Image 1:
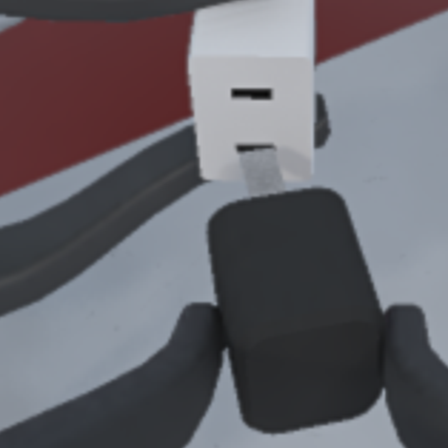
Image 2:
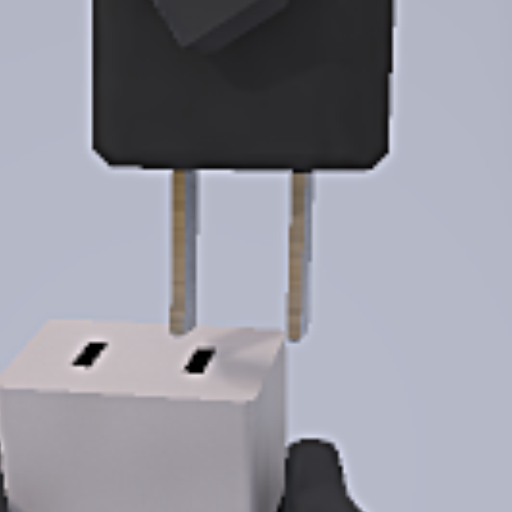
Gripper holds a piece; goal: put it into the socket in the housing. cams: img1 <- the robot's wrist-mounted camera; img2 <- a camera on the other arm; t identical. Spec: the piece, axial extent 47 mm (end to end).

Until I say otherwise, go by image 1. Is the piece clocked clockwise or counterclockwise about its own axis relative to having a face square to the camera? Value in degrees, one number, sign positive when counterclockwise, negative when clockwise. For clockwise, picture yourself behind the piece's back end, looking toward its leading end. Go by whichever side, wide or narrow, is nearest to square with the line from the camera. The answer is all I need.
-8
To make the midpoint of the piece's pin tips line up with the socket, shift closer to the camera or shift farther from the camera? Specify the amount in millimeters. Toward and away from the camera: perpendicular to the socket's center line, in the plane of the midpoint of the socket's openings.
Closer, 10.7 mm
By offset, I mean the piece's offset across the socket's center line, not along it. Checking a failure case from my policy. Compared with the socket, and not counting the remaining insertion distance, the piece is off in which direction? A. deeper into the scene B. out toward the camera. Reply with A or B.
A
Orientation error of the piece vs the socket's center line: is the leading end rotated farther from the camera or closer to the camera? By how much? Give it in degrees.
Farther, 2°
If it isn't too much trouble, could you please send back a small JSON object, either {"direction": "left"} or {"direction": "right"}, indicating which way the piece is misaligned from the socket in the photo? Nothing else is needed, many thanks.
{"direction": "right"}
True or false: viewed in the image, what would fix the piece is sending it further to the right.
False
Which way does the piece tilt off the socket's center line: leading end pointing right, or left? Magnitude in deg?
Left, 14°
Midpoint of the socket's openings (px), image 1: (253, 122)
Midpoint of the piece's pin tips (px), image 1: (258, 177)
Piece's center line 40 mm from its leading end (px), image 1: (304, 345)
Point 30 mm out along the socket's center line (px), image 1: (243, 246)
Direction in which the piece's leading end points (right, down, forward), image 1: [-0.23, -0.74, 0.63]
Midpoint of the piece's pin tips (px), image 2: (239, 336)
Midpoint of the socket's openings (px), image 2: (144, 357)
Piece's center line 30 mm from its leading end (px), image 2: (246, 51)
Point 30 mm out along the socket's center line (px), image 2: (129, 85)
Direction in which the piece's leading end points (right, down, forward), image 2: [-0.01, 0.98, 0.22]
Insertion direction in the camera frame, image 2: [0.04, 0.90, 0.44]
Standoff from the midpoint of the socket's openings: 2.9 mm
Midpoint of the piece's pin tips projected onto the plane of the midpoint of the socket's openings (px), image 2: (240, 360)
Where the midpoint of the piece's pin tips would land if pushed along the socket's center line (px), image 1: (259, 166)
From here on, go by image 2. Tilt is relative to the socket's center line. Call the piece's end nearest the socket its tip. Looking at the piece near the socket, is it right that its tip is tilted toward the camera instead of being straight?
Yes
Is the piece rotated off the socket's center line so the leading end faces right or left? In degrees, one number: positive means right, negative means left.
-3
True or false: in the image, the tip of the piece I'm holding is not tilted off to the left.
False
